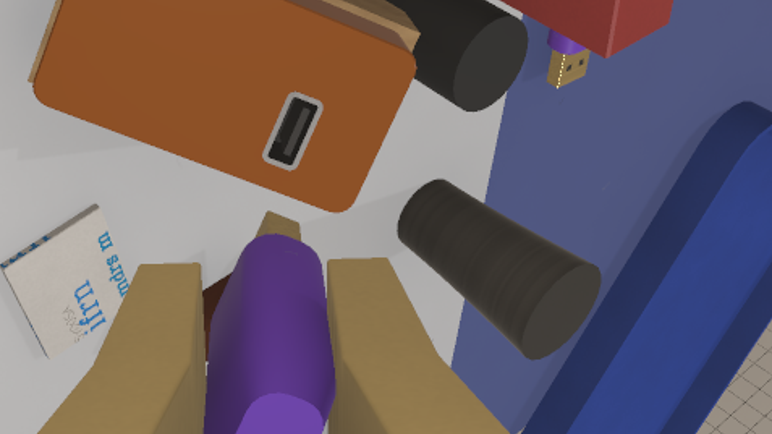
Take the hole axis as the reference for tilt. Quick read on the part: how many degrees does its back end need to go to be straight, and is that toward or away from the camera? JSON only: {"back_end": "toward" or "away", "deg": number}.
{"back_end": "away", "deg": 2}

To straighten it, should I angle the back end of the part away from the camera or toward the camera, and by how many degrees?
Away from the camera, 2 degrees

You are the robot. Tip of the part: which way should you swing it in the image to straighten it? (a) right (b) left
b

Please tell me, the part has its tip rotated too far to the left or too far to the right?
Too far to the right.

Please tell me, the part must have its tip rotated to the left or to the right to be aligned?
To the left.

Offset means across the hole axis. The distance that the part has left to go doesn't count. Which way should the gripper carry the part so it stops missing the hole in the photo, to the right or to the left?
It should carry it to the right.

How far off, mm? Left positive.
7.4 mm

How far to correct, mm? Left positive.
-7.4 mm

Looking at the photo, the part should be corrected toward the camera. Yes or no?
No

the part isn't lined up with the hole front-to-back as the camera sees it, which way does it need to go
back, away from the camera

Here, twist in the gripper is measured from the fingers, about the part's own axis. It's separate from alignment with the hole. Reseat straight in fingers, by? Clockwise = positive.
-25°

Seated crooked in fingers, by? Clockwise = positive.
+25°
